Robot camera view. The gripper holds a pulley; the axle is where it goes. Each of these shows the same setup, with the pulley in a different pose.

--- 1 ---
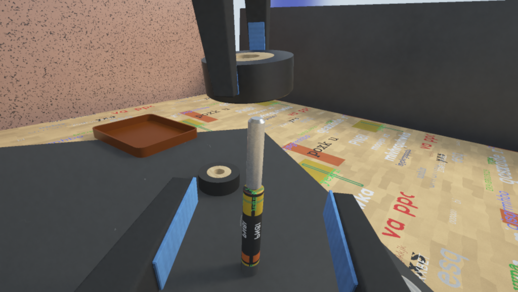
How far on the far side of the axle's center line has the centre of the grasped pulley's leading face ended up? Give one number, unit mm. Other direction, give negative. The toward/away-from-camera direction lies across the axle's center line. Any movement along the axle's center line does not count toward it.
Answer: +2.5
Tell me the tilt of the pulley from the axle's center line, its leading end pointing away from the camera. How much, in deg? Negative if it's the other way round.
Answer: +5
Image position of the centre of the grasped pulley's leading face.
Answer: [249, 90]
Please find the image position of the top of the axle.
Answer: [256, 118]

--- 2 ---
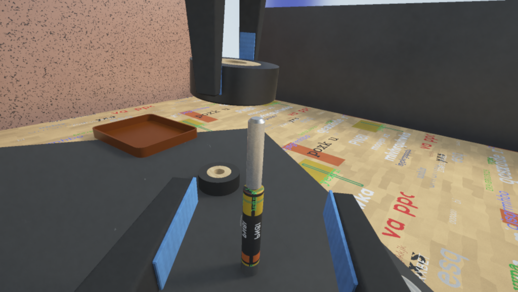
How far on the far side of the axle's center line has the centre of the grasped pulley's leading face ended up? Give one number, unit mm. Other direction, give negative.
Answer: +5.1
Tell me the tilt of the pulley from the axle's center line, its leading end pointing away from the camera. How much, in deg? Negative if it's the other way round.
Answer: 0
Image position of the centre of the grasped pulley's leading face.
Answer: [233, 94]
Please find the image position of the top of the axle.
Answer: [256, 118]

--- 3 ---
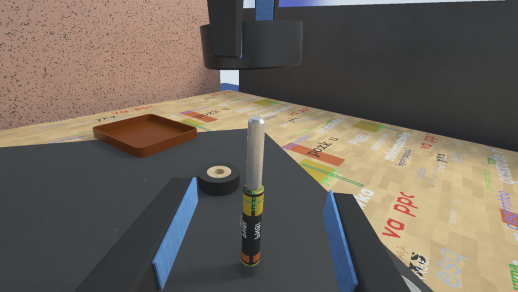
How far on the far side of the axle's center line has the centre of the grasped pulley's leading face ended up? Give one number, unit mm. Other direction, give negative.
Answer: -6.4
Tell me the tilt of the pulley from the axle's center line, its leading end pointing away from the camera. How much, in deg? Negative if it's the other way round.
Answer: -1
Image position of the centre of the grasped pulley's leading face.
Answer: [253, 65]
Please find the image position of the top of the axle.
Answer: [256, 118]

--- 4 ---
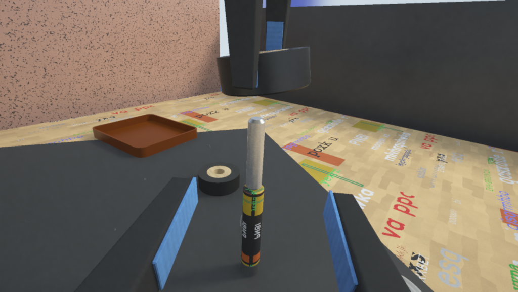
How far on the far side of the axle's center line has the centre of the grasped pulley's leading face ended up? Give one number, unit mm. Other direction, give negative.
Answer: -0.4
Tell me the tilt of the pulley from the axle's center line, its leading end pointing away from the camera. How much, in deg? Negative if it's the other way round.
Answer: -2
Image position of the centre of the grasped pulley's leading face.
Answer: [265, 87]
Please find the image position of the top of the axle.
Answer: [256, 118]

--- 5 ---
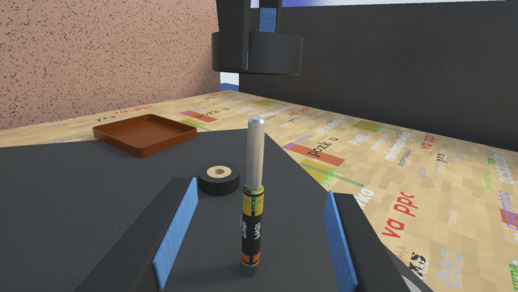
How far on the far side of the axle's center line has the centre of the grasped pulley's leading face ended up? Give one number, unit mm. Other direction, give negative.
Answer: +4.2
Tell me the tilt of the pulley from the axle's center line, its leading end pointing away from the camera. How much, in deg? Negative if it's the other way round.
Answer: -5
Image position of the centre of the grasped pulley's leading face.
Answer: [256, 72]
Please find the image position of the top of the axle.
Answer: [256, 118]

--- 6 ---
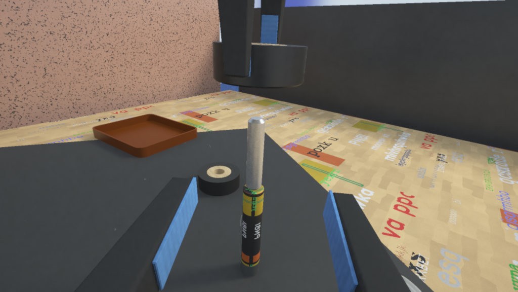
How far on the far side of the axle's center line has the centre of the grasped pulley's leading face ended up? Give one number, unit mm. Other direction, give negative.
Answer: 0.0
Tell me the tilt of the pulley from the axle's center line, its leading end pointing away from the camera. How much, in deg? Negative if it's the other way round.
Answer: 0
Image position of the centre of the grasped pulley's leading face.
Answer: [258, 80]
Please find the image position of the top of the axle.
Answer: [256, 118]

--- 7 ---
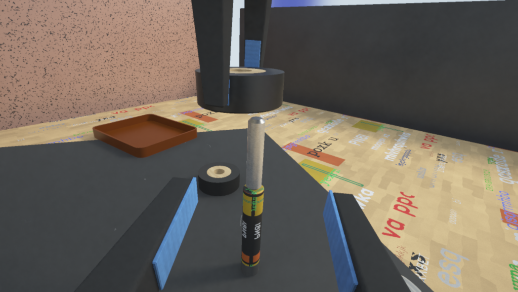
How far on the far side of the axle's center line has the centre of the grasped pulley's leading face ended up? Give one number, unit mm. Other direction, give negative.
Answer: +3.2
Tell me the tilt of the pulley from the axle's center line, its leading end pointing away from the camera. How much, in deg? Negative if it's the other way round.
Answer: -1
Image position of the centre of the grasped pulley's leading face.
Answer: [240, 103]
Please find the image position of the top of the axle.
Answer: [256, 118]

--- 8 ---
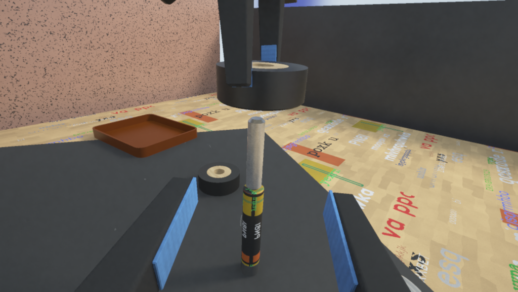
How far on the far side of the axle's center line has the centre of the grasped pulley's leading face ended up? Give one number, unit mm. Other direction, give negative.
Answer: 0.0
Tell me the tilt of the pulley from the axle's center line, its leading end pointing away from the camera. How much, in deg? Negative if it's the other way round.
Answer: +1
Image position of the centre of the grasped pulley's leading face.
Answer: [260, 99]
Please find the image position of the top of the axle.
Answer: [256, 118]
